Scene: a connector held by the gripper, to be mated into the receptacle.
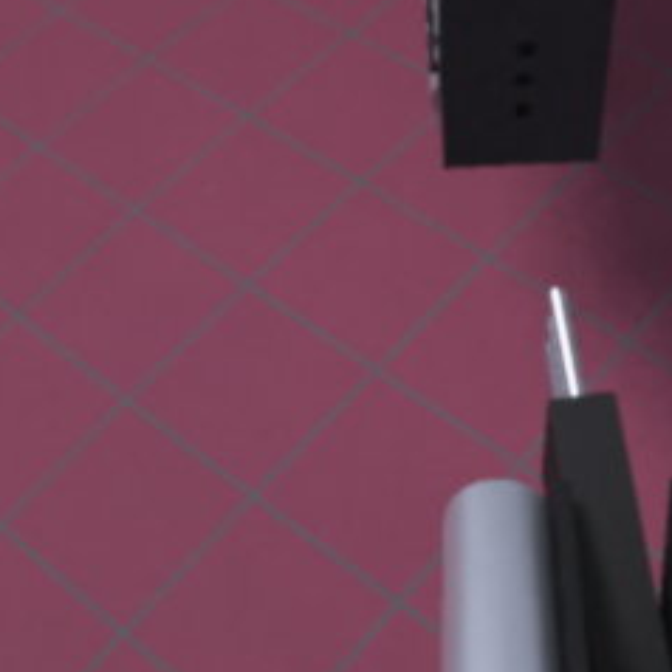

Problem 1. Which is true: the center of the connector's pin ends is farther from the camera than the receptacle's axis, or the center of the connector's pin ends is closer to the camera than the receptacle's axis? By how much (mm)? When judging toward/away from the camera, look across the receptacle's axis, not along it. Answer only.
2 mm farther
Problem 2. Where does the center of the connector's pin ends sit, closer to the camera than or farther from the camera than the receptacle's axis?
Farther
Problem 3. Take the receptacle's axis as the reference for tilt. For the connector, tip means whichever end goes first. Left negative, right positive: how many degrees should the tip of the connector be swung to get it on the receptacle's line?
3°
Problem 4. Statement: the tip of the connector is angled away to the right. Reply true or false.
false
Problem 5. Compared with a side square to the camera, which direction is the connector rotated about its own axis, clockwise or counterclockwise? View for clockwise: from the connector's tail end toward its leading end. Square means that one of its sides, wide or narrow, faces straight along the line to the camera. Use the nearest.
Clockwise
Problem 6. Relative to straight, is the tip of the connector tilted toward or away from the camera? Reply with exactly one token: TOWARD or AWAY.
TOWARD
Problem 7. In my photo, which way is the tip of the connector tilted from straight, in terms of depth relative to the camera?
Toward the camera
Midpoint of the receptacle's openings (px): [524, 82]
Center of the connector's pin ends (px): [554, 320]
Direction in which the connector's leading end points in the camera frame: [-0.16, -0.90, 0.41]
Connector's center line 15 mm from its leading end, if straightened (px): [576, 505]
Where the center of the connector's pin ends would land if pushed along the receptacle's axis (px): [528, 97]
